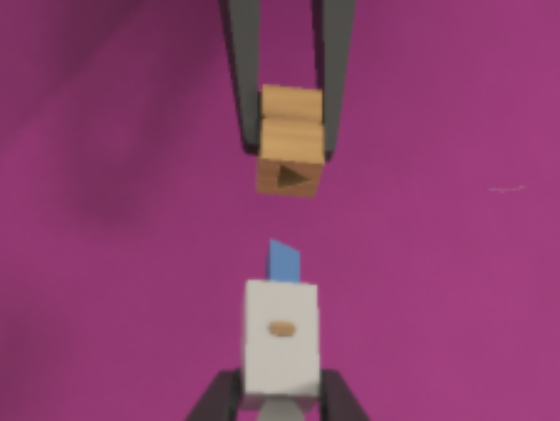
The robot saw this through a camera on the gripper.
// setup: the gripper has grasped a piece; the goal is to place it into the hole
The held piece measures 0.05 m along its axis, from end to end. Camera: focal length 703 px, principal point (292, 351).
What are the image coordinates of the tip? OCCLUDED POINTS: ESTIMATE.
(278, 249)

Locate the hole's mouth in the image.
(289, 179)

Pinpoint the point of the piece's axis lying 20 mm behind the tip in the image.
(278, 338)

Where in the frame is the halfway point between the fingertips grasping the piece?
(278, 378)

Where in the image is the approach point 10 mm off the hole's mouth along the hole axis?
(289, 214)

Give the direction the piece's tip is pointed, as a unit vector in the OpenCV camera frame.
[-0.01, -0.91, 0.41]

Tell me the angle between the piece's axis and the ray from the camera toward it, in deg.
57.4

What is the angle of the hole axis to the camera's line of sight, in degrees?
51.9

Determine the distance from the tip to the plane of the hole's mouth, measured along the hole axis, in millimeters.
26.6

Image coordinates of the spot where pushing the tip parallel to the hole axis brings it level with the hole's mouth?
(278, 145)

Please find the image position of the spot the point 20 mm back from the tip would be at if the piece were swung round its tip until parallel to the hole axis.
(278, 338)

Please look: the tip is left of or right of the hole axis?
left

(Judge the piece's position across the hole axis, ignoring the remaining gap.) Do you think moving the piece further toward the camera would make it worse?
Yes

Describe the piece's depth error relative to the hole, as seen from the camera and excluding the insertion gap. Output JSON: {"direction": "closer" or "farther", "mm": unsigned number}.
{"direction": "closer", "mm": 11.5}

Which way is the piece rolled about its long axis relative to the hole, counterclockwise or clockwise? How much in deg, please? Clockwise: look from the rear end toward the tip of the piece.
Unclear from this view: somewhere between 13.0° clockwise and 16.0° counterclockwise. I'd look again from closer, or from another side.

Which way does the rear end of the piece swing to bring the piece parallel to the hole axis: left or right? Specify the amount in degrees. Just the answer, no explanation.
0.0°
